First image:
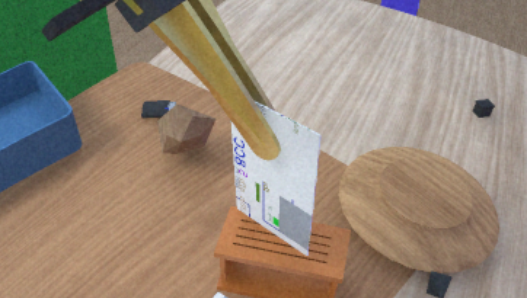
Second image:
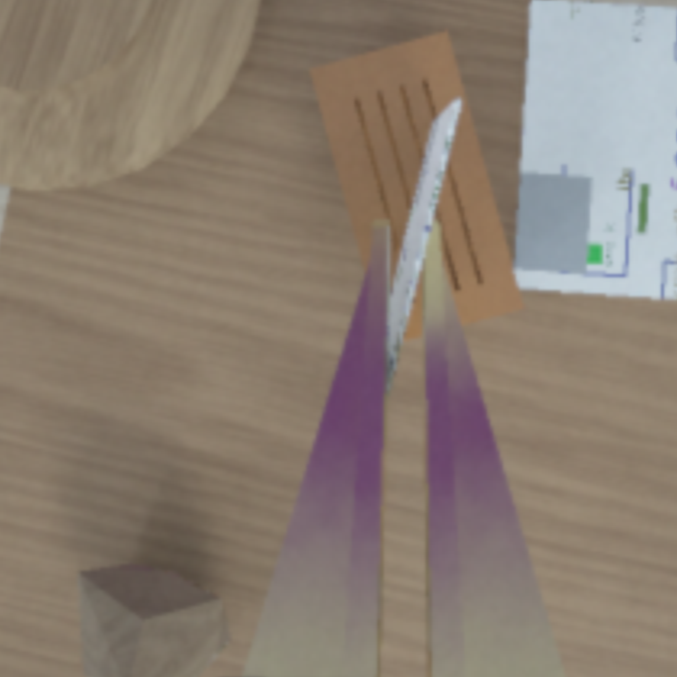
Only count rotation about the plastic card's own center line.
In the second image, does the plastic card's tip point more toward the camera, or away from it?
away
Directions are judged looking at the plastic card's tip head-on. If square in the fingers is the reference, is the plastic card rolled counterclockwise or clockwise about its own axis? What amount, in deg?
14 deg counterclockwise
